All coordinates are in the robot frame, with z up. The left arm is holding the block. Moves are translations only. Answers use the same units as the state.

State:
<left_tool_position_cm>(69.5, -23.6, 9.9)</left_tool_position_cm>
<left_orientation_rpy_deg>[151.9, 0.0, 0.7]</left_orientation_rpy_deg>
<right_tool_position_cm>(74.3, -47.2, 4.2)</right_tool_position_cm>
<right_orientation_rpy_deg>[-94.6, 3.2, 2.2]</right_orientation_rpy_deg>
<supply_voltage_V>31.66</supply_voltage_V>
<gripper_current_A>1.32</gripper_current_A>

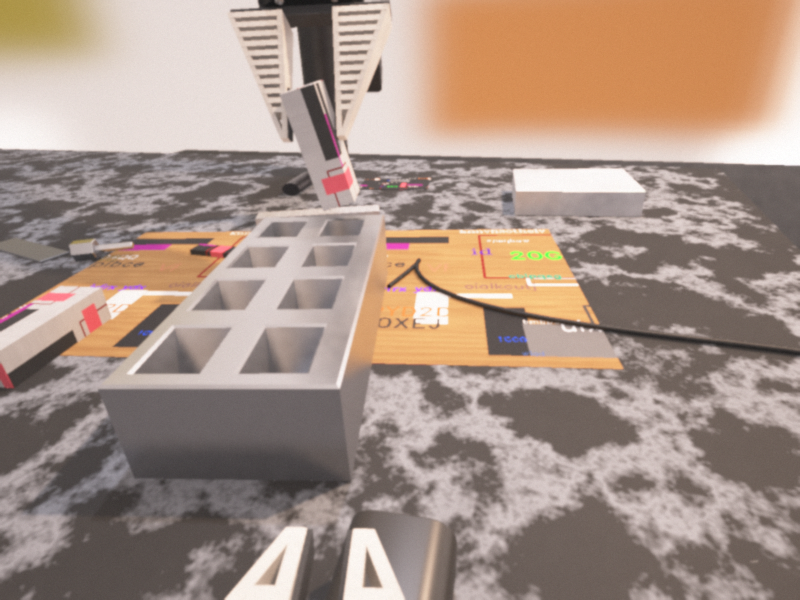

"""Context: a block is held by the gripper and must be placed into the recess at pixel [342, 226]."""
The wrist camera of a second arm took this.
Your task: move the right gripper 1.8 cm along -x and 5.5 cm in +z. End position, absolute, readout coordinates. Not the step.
(72.5, -47.2, 9.7)
